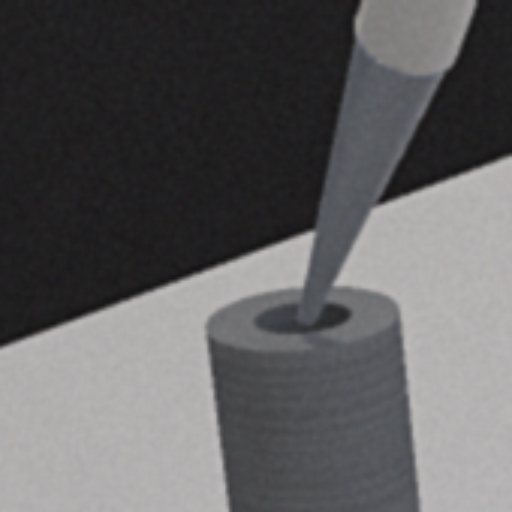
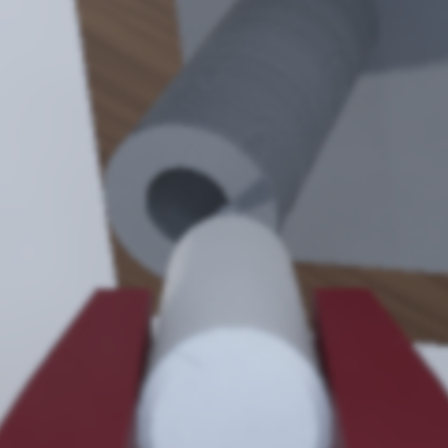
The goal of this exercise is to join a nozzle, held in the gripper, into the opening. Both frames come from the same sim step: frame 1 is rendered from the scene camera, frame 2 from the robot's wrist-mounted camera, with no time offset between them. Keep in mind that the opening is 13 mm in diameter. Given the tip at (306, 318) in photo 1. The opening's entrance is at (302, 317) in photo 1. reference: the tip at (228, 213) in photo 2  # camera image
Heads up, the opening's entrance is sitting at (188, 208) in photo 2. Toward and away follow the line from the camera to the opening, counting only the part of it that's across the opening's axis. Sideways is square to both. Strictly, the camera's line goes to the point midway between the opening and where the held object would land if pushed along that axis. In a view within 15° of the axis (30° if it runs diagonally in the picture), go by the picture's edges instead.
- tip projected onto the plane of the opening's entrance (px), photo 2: (233, 205)
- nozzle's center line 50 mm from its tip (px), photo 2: (230, 285)
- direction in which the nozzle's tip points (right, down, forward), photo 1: [-0.37, 0.67, 0.64]
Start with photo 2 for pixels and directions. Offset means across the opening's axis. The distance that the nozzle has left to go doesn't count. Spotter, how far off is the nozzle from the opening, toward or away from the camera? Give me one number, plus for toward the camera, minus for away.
+4.5 mm
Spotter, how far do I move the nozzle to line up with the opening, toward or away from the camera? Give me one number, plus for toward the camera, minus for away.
-4.5 mm
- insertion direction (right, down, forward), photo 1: [0.04, 0.90, 0.44]
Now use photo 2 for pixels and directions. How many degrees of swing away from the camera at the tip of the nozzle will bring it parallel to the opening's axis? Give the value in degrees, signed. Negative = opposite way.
-29.1
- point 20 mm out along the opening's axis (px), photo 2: (136, 287)
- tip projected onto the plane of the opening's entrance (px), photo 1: (307, 334)
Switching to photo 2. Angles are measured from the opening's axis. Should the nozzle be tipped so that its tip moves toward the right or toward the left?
Its tip should move toward the right.
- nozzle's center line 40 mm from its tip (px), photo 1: (391, 78)
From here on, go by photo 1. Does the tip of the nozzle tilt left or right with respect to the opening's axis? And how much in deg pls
left, 20.2°
